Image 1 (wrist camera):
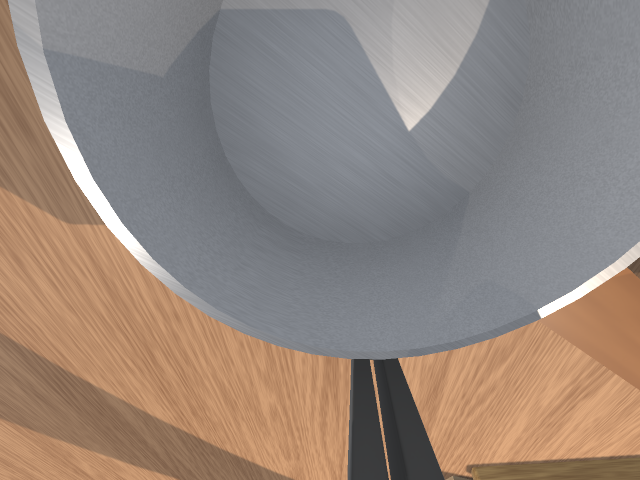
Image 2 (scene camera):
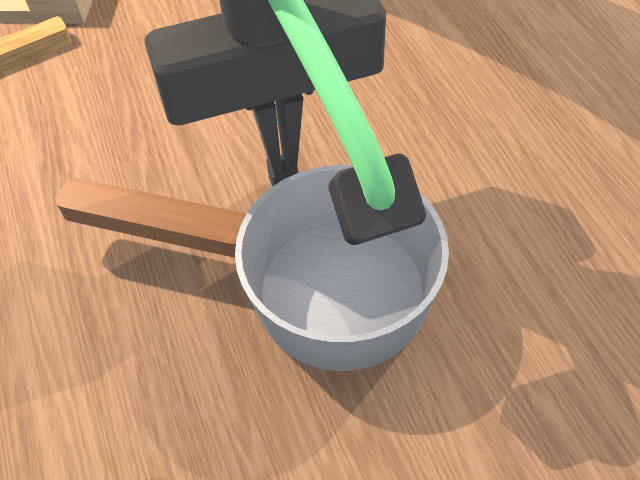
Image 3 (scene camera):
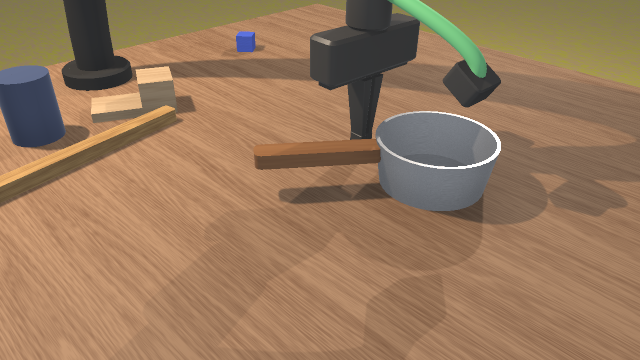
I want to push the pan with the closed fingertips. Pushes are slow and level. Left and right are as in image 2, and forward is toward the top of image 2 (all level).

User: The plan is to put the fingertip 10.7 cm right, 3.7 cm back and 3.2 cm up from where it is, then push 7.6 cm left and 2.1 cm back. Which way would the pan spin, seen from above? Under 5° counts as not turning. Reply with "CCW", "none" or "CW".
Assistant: CCW
